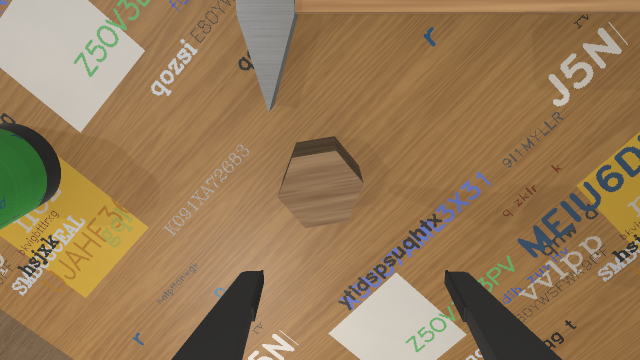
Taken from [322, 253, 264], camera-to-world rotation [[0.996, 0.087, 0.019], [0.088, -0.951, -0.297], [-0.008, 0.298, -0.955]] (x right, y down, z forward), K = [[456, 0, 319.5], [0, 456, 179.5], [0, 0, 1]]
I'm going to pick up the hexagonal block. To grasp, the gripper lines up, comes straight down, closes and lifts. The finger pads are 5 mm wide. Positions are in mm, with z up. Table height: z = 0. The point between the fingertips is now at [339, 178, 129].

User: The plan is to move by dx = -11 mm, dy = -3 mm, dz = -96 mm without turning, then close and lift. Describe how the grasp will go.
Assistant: It's held firmly, and lifts cleanly.
